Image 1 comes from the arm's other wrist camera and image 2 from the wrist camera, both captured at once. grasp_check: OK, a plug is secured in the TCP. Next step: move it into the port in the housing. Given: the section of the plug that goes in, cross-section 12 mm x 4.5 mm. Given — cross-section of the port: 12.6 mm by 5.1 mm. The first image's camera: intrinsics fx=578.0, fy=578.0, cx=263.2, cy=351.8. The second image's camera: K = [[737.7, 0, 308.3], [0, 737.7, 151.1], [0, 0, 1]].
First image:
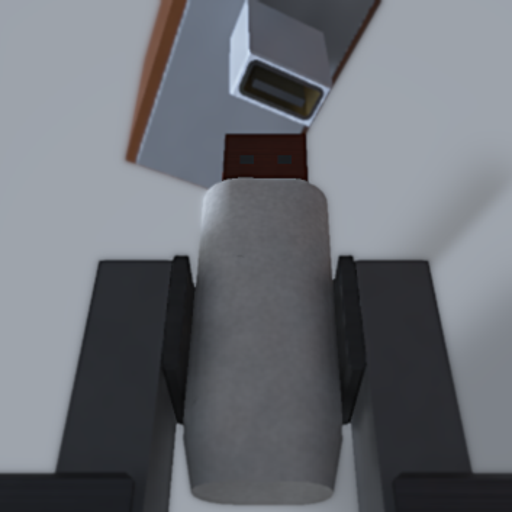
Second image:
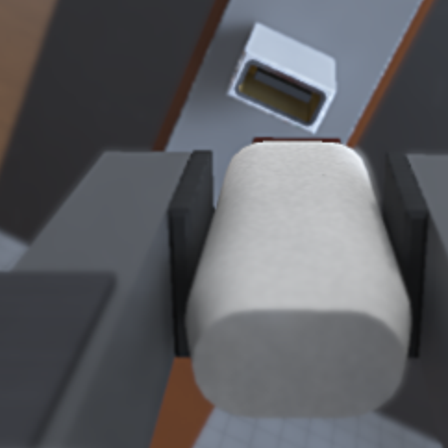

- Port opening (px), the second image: [280, 93]
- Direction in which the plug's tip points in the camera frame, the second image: [-0.02, -0.28, 0.96]
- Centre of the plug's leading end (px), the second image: [296, 152]
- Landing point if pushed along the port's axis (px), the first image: [262, 77]
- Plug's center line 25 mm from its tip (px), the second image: [297, 219]
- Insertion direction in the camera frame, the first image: [-0.03, -0.80, 0.60]
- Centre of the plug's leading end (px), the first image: [265, 145]
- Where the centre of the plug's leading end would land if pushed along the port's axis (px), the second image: [300, 108]
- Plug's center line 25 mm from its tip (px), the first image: [264, 279]

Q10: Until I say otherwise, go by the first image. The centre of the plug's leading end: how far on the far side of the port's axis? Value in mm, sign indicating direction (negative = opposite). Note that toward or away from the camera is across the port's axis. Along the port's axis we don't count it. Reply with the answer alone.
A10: -2.7

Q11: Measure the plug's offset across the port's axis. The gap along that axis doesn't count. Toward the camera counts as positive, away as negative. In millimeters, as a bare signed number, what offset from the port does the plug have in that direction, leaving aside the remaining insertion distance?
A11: 2.7

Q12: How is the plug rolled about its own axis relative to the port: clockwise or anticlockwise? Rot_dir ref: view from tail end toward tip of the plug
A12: Anticlockwise

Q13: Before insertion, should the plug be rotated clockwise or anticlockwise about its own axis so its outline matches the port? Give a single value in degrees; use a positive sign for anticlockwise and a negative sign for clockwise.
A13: -25
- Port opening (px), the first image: [281, 91]
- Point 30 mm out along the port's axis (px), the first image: [291, 205]
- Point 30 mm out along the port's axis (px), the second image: [267, 167]

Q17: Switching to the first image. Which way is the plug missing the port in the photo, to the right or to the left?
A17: It's missing it to the left.

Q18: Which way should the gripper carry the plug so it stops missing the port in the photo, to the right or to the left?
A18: It should carry it to the right.

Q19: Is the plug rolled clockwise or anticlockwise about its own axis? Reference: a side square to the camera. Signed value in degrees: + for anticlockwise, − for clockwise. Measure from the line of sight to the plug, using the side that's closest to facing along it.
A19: 0
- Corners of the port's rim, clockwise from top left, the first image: [253, 62], [321, 92], [306, 117], [241, 90]

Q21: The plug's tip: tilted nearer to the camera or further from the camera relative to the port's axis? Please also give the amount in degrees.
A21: 6° nearer

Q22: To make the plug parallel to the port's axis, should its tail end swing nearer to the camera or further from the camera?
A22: Nearer
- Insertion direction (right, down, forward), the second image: [0.02, -0.38, 0.93]

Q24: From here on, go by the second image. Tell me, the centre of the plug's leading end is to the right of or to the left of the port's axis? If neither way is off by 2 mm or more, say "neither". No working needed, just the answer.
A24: Right

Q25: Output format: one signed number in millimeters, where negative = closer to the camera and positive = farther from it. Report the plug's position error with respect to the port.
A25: 2.0
